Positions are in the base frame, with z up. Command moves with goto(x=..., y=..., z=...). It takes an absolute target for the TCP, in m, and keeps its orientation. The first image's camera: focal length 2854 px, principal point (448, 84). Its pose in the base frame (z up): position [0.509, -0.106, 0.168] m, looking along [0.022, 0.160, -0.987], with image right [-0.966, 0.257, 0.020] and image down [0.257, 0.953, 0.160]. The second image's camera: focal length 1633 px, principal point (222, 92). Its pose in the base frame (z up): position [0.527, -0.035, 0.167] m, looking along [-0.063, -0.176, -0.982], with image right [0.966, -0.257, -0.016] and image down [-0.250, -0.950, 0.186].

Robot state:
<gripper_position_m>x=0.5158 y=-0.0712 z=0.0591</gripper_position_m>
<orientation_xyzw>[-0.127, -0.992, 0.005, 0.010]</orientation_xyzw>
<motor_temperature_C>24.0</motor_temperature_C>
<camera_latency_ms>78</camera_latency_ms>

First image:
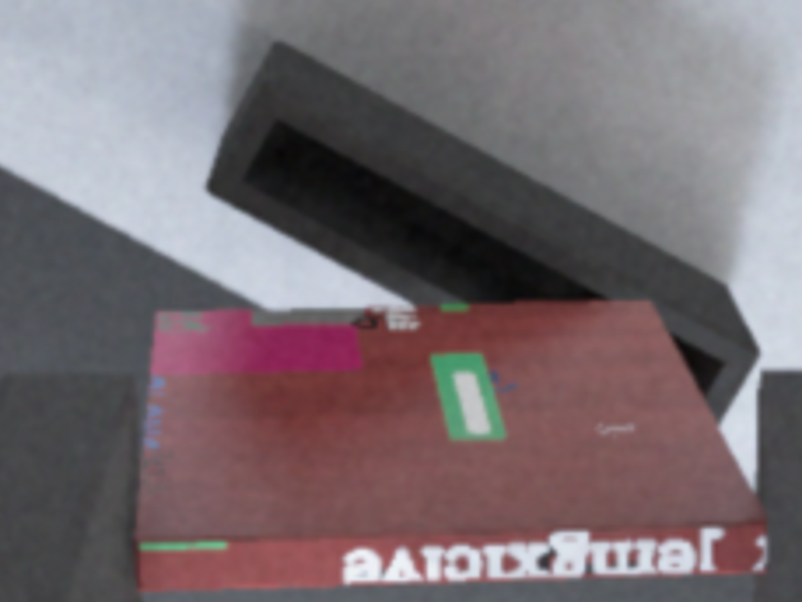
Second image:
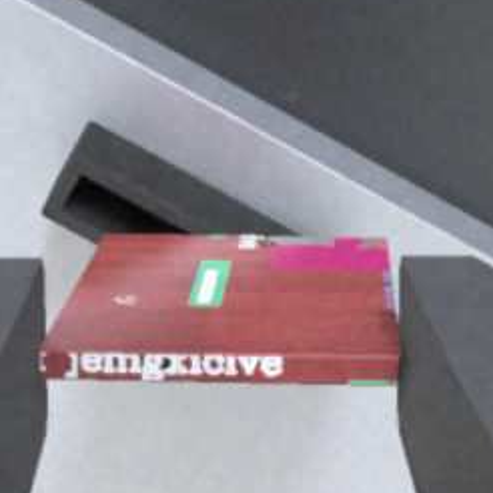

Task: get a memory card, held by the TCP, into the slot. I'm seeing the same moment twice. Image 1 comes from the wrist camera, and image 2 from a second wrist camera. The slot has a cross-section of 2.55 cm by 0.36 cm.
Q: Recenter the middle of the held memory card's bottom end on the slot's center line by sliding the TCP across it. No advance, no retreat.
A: goto(x=0.5114, y=-0.0722, z=0.0591)
